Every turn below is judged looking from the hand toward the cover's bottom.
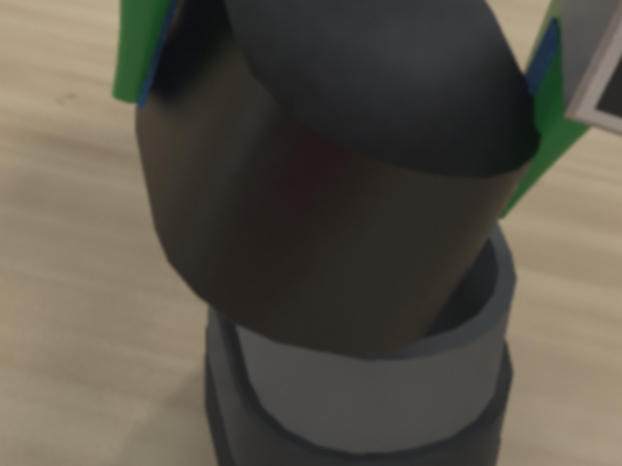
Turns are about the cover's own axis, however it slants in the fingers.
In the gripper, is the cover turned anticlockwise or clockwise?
Anticlockwise
